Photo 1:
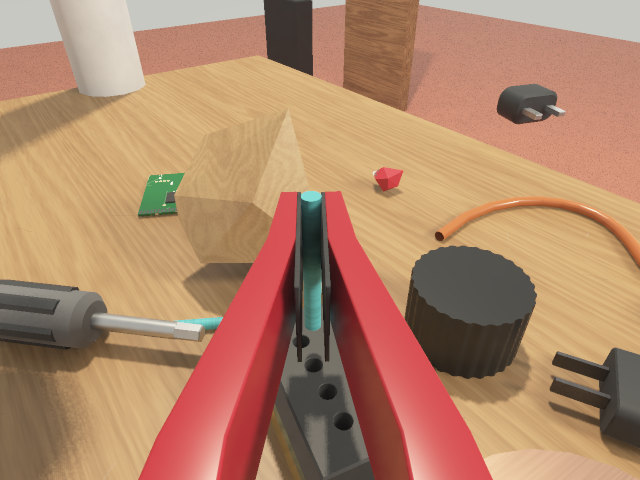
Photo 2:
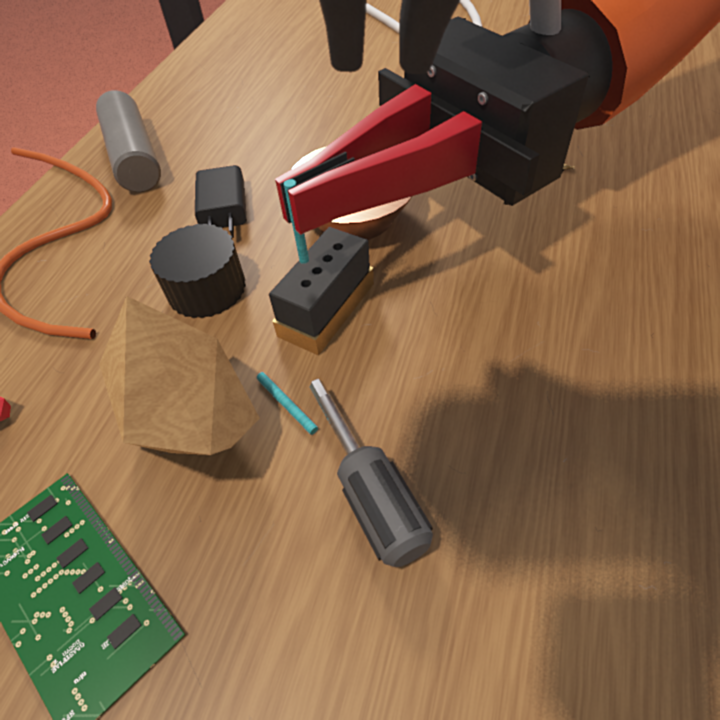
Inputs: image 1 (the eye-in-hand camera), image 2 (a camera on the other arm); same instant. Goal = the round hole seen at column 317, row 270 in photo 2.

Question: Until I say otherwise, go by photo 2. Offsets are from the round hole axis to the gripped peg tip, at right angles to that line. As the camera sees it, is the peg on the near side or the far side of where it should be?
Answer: the near side
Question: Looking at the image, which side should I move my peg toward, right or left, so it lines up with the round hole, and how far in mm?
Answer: Right, 5.3 mm
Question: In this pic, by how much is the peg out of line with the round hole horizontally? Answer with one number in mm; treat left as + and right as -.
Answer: +5.3 mm
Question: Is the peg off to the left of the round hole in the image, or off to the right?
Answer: It's off to the left.
